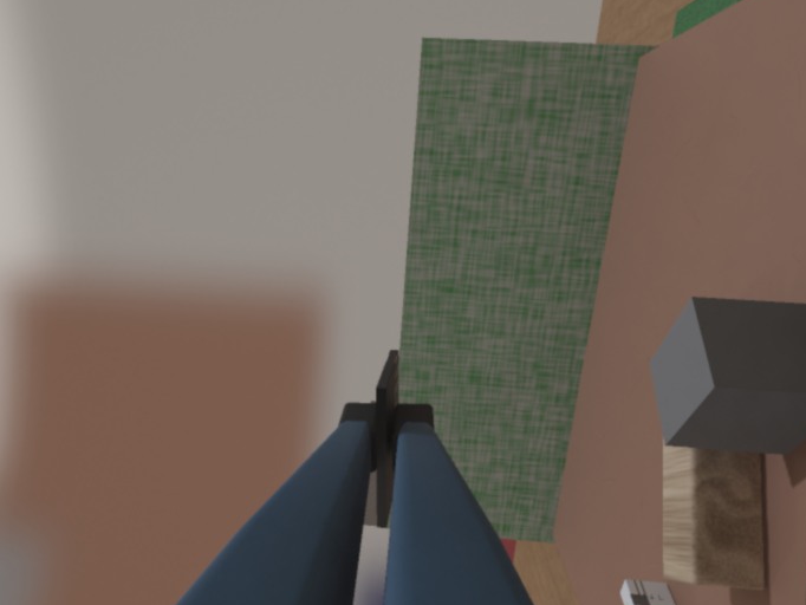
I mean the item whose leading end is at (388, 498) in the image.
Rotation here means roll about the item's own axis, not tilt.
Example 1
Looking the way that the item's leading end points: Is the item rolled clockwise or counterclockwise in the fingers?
clockwise

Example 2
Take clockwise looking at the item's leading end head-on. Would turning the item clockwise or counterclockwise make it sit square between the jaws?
clockwise

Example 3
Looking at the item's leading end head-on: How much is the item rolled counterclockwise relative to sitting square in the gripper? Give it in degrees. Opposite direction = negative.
4

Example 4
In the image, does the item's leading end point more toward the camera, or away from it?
away
